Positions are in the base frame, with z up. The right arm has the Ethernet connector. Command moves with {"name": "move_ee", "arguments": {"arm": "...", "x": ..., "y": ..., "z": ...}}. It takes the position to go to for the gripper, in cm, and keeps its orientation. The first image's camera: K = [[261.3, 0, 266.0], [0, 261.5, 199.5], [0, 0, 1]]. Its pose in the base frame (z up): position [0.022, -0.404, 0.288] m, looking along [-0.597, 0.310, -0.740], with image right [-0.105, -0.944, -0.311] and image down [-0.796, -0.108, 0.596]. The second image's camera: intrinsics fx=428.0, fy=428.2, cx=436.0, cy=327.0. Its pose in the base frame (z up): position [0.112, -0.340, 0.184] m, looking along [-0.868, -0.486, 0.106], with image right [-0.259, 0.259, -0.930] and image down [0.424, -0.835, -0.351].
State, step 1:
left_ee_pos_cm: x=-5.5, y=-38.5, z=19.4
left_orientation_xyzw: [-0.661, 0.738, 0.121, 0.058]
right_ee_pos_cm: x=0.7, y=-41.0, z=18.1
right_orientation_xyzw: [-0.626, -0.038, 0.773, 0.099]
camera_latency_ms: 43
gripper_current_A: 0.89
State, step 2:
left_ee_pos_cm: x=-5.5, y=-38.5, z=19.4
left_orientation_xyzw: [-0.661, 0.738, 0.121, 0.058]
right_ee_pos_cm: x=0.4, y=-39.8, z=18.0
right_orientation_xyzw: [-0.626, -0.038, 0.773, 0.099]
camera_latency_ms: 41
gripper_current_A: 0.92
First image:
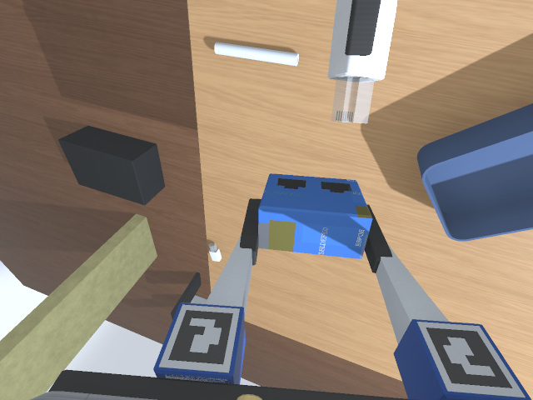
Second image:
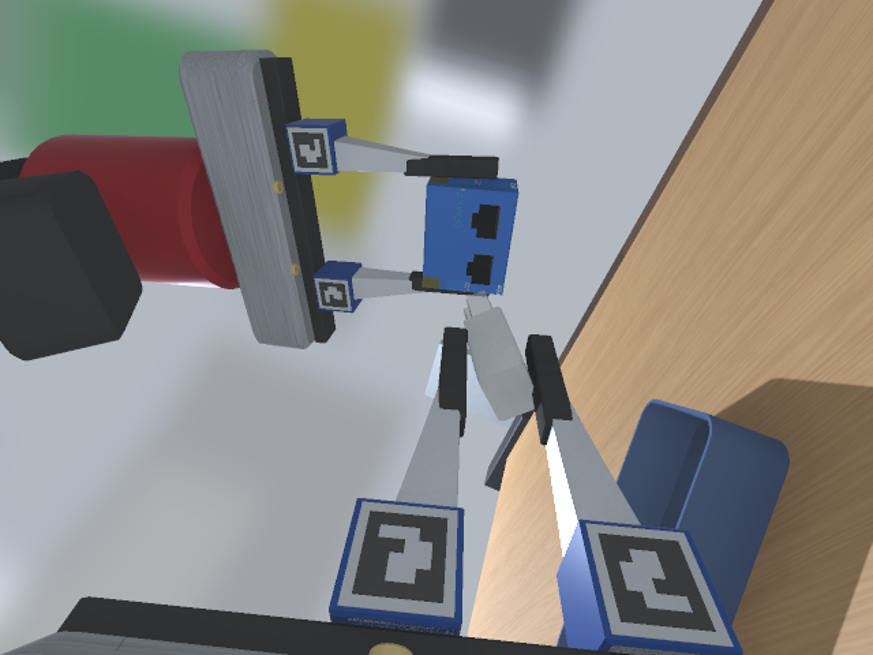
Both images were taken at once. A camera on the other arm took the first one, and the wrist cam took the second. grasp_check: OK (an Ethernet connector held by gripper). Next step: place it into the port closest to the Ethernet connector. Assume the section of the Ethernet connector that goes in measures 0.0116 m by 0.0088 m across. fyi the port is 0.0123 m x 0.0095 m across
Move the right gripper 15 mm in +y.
{"name": "move_ee", "arguments": {"arm": "right", "x": 0.4, "y": -38.3, "z": 18.0}}
